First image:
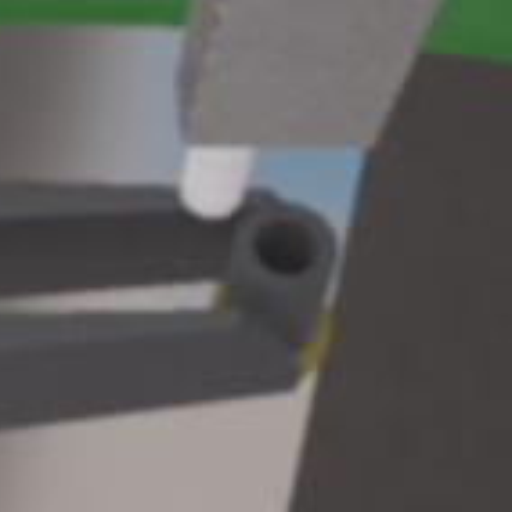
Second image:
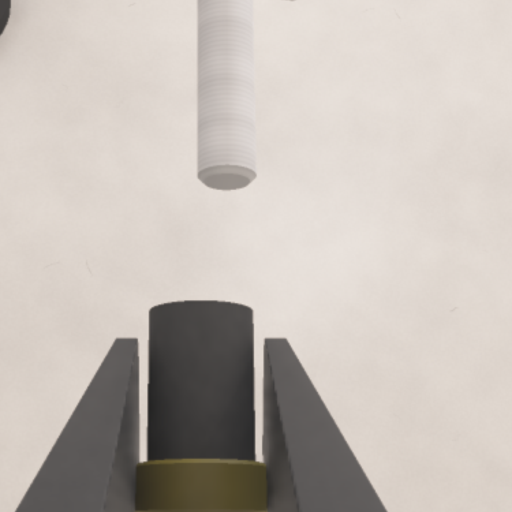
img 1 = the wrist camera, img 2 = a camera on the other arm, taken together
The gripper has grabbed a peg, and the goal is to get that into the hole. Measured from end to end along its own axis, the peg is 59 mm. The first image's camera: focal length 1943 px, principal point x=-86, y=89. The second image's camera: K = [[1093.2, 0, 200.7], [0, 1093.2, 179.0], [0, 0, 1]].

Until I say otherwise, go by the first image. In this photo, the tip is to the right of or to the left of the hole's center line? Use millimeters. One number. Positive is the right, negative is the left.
-10.0

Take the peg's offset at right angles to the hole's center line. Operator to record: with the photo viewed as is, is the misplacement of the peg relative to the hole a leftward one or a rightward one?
Leftward

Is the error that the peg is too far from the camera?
No

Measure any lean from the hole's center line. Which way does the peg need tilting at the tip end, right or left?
Right

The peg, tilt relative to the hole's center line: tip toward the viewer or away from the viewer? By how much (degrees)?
0°
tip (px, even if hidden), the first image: x=210, y=193
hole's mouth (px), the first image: x=286, y=246
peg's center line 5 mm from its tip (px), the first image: x=216, y=171
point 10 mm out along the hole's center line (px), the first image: x=296, y=205
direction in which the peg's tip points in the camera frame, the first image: [0.00, 0.55, 0.84]
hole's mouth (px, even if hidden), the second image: x=201, y=311
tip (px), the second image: x=226, y=182
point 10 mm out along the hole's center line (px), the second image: x=201, y=233
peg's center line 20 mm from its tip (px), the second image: x=225, y=32
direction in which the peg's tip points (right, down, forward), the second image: [0.00, 0.93, -0.36]
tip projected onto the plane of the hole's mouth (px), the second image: x=227, y=293
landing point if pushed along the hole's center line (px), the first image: x=201, y=249

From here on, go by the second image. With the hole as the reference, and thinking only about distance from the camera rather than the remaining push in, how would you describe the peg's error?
Closer to the camera than the target
